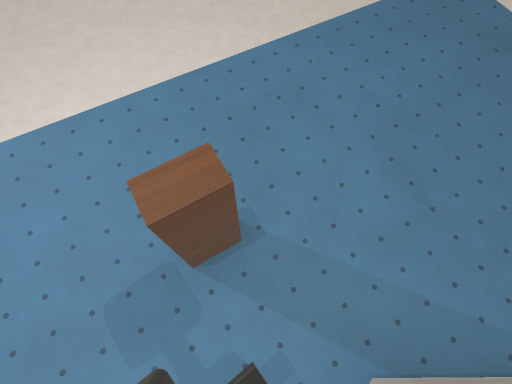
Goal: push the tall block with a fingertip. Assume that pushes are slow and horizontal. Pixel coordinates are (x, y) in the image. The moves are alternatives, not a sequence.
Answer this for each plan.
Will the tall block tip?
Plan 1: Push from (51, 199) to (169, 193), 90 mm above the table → Yes.
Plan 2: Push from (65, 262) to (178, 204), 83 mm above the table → Yes.
